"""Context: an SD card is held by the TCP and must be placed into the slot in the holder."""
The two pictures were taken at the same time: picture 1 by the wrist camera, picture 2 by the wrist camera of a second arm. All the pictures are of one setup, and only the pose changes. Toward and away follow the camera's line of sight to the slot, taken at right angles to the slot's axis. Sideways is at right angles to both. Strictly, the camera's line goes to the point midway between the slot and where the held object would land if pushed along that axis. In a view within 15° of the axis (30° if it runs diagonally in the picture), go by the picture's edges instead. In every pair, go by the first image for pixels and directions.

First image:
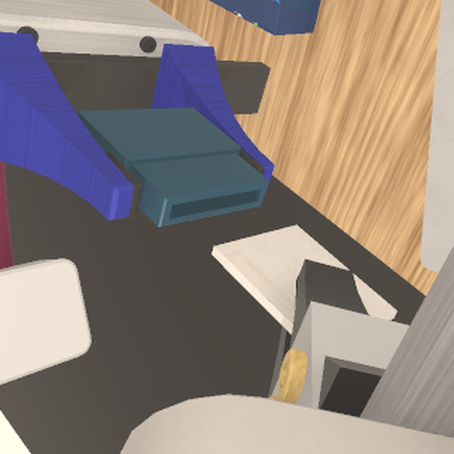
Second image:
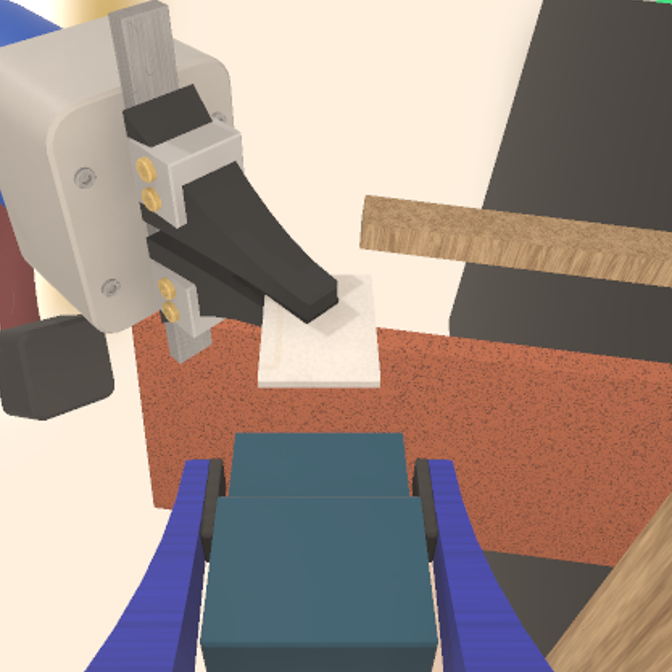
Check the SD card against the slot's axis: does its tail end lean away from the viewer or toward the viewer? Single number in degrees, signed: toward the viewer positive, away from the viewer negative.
0

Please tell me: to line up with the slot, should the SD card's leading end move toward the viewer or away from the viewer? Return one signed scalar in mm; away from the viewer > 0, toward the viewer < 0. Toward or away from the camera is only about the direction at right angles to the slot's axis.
0.0

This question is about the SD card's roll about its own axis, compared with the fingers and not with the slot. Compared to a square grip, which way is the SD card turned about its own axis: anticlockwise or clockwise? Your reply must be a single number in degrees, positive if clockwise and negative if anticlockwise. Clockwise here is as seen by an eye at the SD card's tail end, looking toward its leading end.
0
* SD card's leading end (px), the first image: [256, 238]
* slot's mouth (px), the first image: [218, 203]
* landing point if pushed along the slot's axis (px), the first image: [218, 203]
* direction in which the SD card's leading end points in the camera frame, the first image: [-0.68, -0.55, 0.48]

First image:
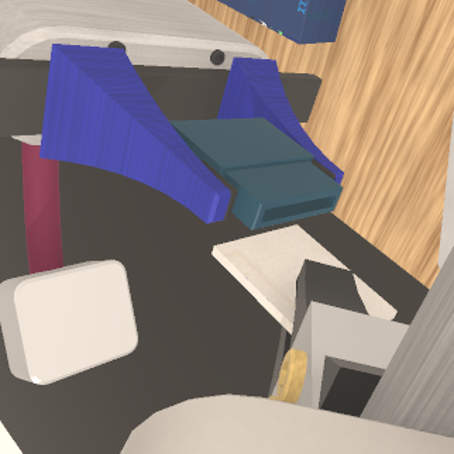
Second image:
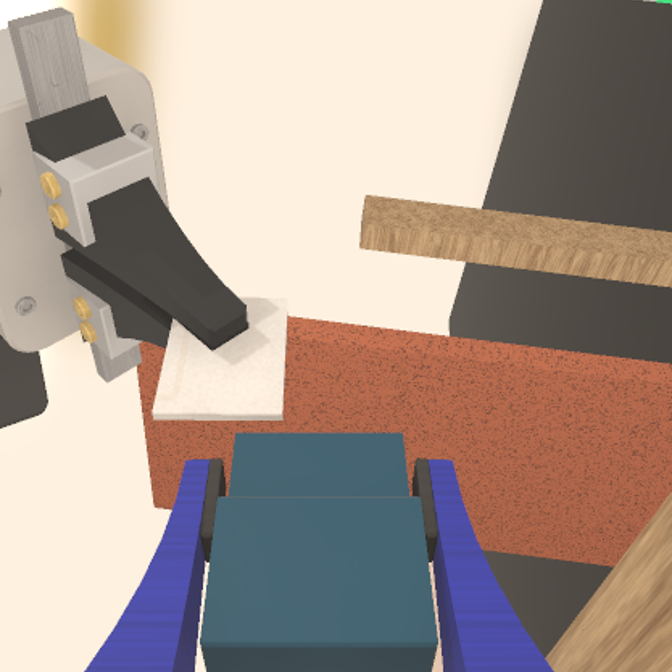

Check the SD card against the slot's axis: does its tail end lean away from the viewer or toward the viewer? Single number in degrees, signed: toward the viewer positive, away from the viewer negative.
0

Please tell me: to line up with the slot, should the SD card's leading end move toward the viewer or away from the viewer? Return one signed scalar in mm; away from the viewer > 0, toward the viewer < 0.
14.6

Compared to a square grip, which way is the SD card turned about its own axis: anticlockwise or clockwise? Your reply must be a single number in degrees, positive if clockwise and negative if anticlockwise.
0
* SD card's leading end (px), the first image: [256, 237]
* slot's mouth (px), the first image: [301, 208]
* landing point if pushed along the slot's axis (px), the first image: [242, 224]
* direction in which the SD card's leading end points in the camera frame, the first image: [-0.68, -0.56, 0.48]

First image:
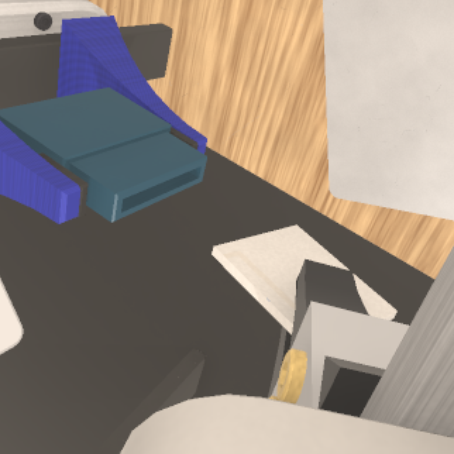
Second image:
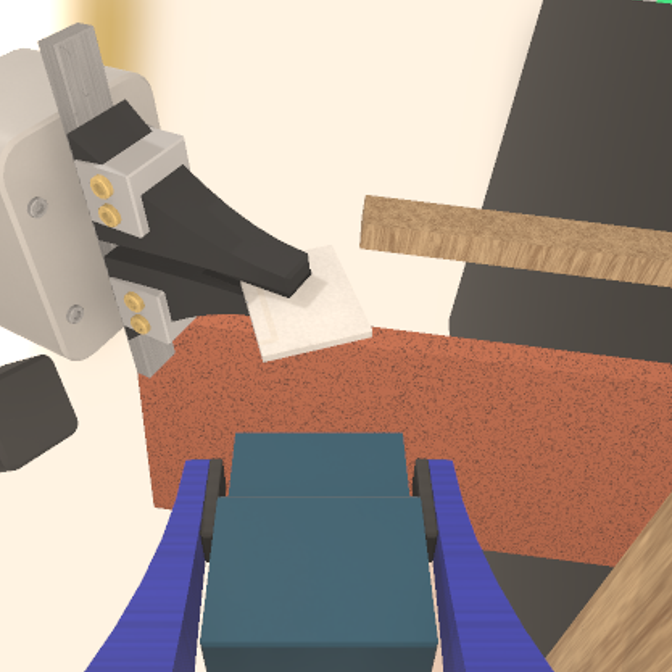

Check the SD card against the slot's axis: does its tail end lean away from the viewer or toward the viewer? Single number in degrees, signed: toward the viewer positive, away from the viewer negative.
13

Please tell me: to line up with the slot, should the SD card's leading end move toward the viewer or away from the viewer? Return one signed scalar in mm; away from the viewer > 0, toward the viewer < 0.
1.6

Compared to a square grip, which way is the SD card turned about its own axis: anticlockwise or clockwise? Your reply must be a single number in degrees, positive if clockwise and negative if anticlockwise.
0
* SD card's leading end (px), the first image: [256, 238]
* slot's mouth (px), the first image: [164, 187]
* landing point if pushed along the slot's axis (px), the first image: [165, 179]
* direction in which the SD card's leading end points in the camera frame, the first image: [-0.68, -0.55, 0.48]

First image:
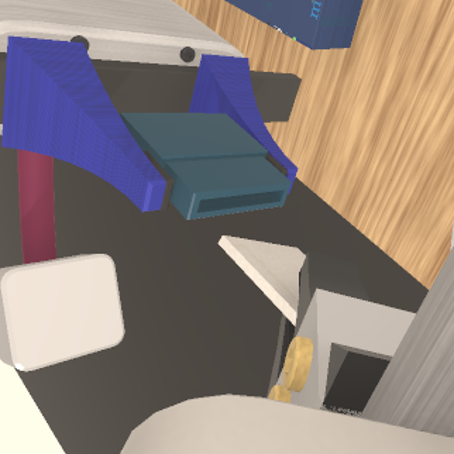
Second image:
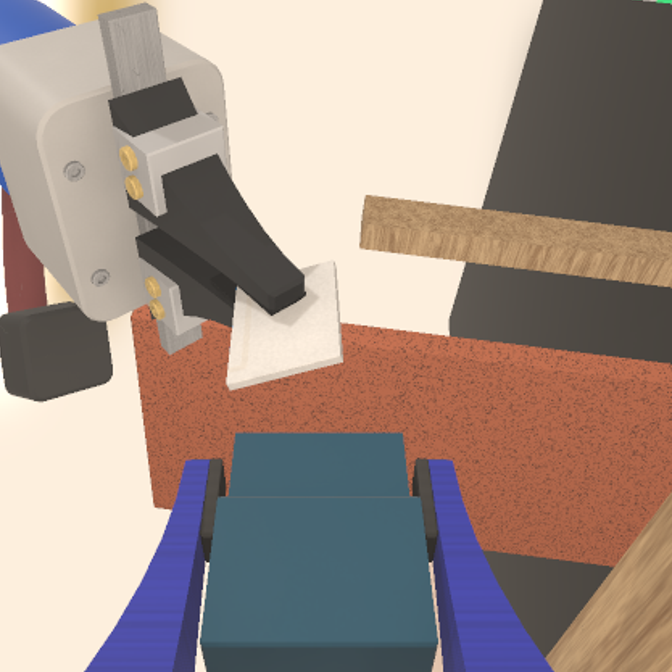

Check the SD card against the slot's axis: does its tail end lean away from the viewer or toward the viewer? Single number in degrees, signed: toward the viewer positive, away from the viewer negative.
3

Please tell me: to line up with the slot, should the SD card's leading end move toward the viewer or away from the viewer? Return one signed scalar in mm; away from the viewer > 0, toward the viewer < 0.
5.4

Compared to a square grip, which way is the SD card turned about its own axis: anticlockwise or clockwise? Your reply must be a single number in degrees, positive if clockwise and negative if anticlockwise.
18
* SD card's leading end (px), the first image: [260, 245]
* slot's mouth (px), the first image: [243, 200]
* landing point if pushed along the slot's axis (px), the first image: [219, 203]
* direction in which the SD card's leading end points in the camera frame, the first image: [-0.63, -0.52, 0.58]
